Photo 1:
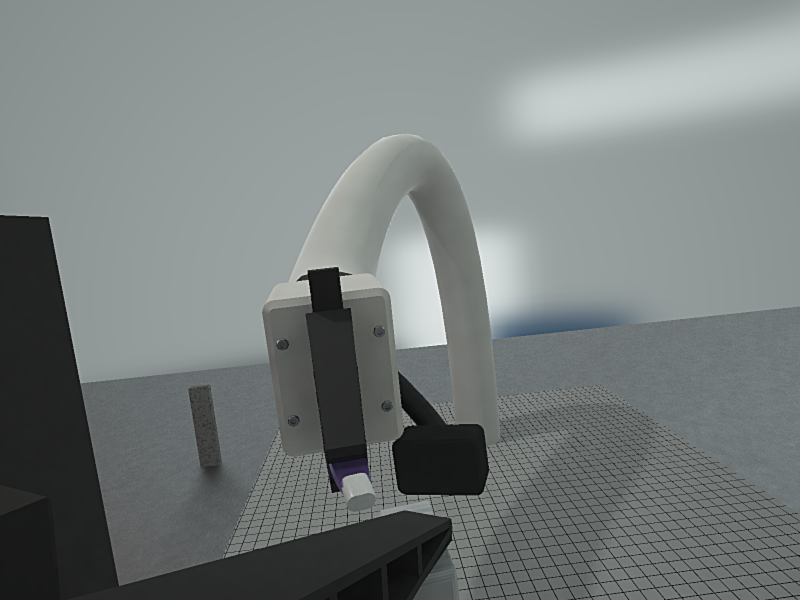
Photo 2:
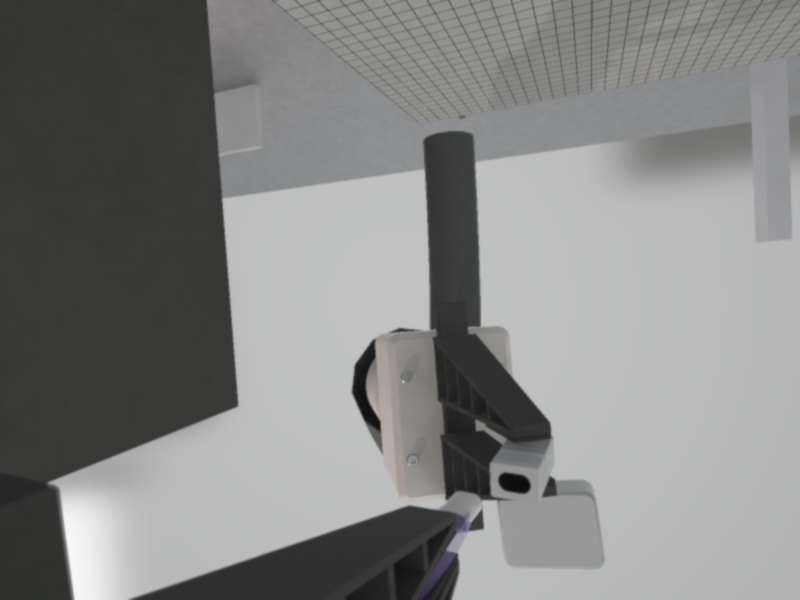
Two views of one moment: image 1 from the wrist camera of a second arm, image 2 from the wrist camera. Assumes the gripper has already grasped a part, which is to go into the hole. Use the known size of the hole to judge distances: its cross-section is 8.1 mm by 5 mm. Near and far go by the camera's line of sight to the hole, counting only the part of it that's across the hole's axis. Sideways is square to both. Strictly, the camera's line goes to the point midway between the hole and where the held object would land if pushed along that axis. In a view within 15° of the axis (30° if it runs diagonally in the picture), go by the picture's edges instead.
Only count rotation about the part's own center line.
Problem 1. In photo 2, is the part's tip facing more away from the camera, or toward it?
Away
